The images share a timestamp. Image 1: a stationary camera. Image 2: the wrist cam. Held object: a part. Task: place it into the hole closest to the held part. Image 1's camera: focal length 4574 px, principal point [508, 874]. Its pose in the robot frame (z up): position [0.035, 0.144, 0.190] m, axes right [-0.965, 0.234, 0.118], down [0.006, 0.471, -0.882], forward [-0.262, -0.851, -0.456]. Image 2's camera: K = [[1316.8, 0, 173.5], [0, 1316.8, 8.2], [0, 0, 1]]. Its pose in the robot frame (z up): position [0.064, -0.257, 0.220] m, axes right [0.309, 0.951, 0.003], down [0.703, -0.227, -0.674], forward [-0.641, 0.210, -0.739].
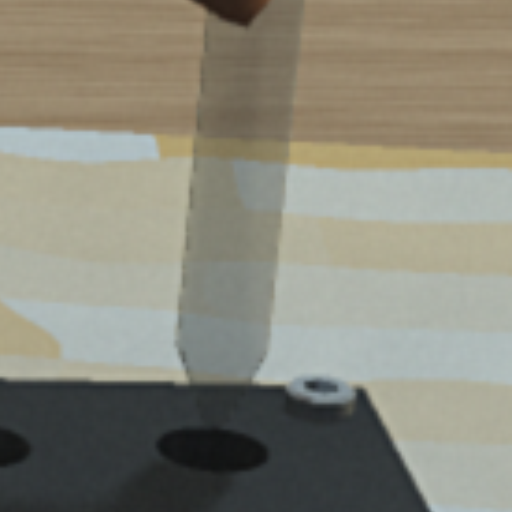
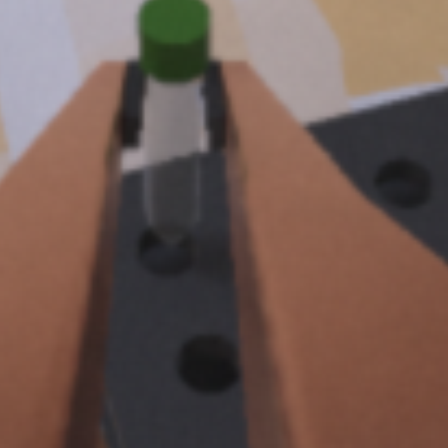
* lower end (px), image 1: [214, 423]
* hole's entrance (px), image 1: [213, 449]
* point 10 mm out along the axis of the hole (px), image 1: [223, 342]
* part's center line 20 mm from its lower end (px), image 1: [235, 205]
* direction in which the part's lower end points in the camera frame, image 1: [-0.12, 0.88, 0.46]
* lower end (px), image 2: [172, 240]
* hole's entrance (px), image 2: [166, 249]
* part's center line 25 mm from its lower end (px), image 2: [173, 147]
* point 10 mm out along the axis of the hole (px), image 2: [166, 215]
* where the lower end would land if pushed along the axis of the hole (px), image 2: [172, 249]
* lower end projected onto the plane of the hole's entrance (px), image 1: [211, 453]
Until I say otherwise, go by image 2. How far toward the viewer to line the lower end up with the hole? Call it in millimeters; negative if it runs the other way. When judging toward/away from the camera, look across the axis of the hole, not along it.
0.0
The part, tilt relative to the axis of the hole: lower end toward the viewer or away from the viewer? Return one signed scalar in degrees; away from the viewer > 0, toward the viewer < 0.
0
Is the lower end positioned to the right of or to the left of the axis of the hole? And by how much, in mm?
right, 0.9 mm
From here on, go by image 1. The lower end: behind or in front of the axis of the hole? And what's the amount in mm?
in front, 0.9 mm
